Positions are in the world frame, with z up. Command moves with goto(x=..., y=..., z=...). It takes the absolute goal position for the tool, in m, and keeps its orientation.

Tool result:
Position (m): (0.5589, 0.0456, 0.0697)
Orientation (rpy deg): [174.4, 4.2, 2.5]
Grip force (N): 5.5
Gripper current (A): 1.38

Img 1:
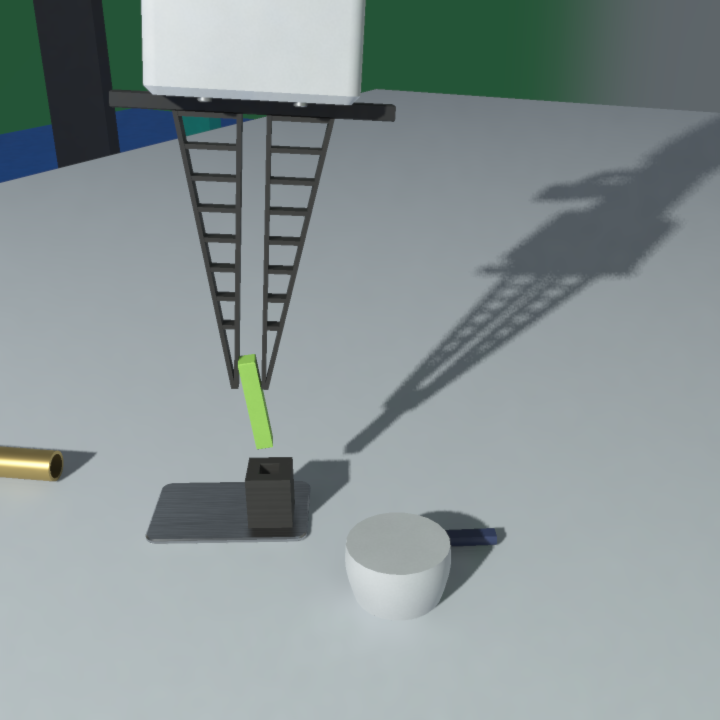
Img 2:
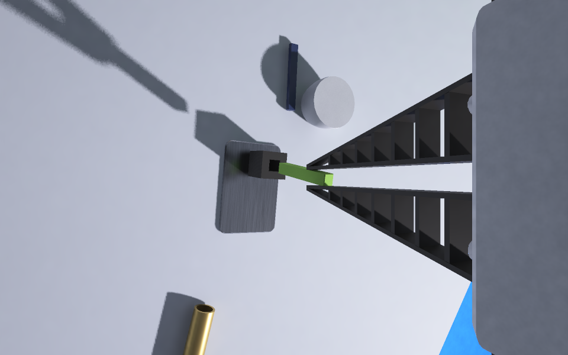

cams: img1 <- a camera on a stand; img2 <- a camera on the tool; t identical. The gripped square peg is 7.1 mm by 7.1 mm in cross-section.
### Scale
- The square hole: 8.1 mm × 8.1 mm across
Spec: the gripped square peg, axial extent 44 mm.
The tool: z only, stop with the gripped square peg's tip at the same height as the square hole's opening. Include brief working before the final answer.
Now at (0.5589, 0.0456, 0.0697)
Move by (0.0000, 0.0000, -0.0126)
x: 0.5589 + 0.0000 = 0.5589
y: 0.0456 + 0.0000 = 0.0456
z: 0.0697 - 0.0126 = 0.0571
Final answer: goto(x=0.5589, y=0.0456, z=0.0571)
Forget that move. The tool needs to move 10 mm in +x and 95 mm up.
goto(x=0.5689, y=0.0456, z=0.1647)
